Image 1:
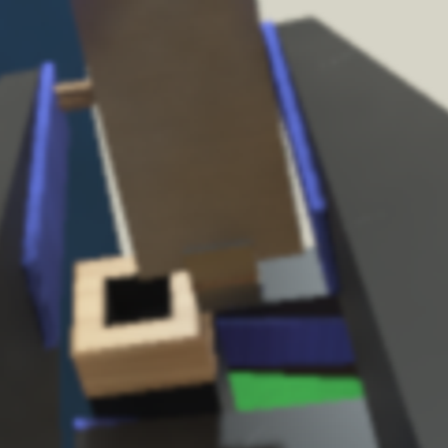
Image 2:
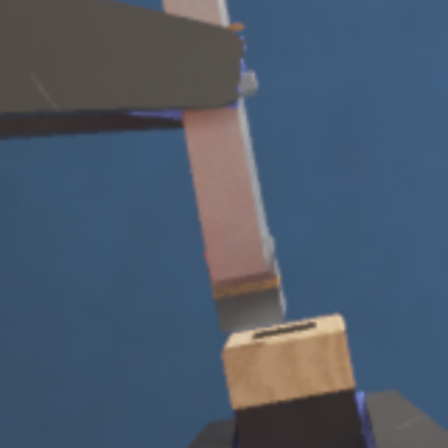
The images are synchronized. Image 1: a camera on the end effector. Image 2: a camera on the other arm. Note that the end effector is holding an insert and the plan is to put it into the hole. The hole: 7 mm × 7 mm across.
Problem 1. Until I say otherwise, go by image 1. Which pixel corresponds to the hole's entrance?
[137, 298]

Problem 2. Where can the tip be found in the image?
[229, 286]

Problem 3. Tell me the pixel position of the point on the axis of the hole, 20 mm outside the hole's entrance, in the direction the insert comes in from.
[97, 150]

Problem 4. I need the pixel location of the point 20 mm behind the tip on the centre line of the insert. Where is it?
[195, 134]

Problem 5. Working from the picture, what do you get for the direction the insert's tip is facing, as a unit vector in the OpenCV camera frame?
[0.15, 0.83, 0.54]

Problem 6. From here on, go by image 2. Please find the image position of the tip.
[254, 324]

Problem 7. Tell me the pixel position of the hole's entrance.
[283, 330]

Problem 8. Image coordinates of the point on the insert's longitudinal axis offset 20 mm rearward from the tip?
[219, 131]

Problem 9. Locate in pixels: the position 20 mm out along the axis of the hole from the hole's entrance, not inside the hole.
[251, 152]

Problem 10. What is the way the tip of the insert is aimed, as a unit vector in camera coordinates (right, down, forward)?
[0.18, 0.98, 0.12]

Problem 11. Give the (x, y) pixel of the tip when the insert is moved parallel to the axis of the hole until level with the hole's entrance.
[258, 345]

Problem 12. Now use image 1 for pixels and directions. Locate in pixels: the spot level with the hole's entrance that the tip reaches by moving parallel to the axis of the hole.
[232, 302]

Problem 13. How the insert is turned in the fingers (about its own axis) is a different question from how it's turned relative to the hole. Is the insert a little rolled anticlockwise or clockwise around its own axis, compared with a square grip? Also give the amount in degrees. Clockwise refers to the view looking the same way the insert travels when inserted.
3 degrees clockwise

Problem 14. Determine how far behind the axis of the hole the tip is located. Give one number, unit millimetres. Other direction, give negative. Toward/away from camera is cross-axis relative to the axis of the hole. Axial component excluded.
-4

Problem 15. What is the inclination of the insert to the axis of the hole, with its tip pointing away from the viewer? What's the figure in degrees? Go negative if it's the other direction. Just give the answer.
0
